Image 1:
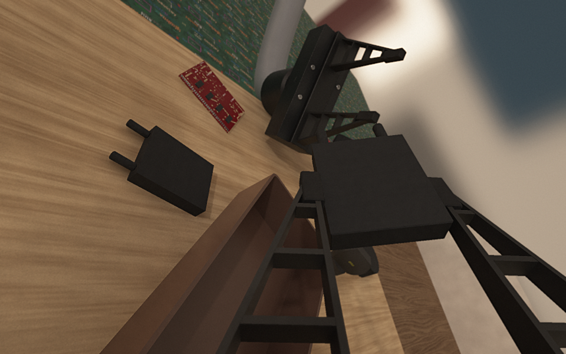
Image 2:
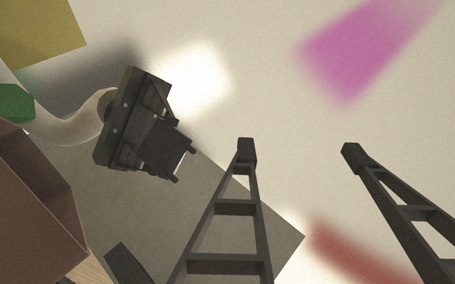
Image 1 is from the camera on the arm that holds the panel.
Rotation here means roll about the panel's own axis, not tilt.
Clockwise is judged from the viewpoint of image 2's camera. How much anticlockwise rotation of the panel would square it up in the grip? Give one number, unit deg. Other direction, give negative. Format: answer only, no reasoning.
9
